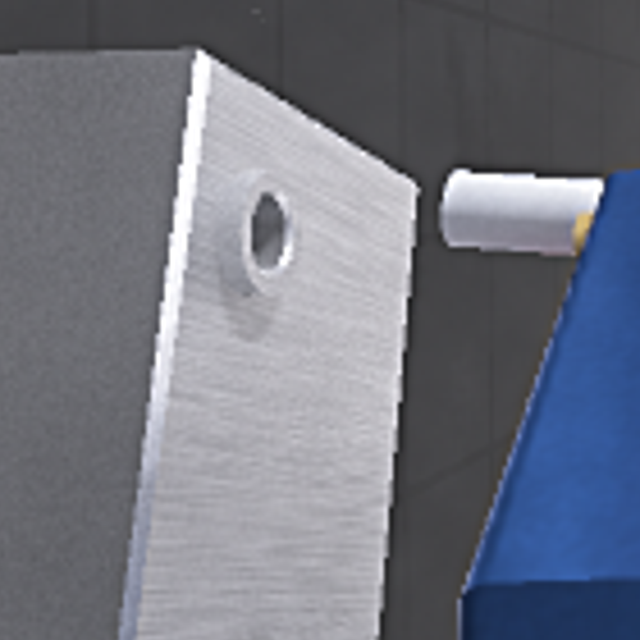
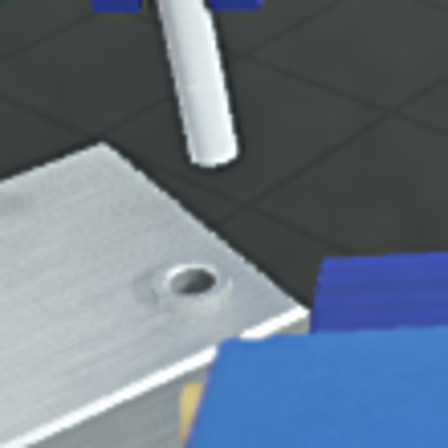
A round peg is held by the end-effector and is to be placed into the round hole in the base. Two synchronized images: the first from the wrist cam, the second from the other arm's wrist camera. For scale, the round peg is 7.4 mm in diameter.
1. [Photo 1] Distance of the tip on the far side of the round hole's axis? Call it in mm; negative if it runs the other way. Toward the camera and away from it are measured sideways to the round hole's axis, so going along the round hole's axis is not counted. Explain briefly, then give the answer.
Photo 1: tip at (455, 208), round hole at (272, 233)
Photo 2: tip at (213, 153), round hole at (191, 279)
Let g be the gap along the axis, d the offset away from photo 1's camera, and s the offset downward in photo 1
s ≈ -2.2 mm
In photo 1 it looks 17.0 mm out along the axis: 0.89 g + 0.46 d = 17.0
In photo 2 it looks 6.6 mm across the axis (right is positive): -0.79 d - 0.61 s = 6.6
Solving: g = 22.5 mm, d = -6.7 mm
So: -6.7
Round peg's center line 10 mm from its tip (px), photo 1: (552, 215)
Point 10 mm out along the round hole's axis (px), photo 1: (362, 231)
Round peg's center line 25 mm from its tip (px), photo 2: (185, 13)
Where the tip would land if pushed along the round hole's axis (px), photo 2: (229, 266)
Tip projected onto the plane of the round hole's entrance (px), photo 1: (240, 211)

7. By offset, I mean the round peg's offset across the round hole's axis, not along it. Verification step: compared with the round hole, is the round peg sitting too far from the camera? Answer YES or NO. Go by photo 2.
YES

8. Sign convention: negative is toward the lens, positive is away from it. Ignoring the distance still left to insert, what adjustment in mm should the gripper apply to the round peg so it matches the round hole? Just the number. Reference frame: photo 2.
-2.4
